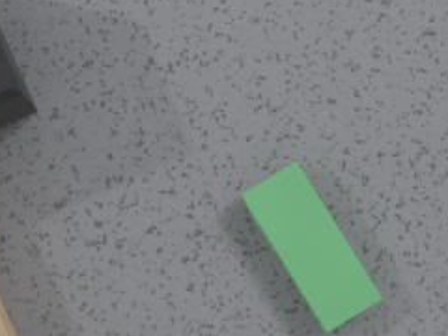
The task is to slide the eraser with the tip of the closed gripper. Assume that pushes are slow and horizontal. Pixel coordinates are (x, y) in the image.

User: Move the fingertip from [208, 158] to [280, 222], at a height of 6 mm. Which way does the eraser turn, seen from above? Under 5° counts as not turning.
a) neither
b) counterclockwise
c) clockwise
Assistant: a
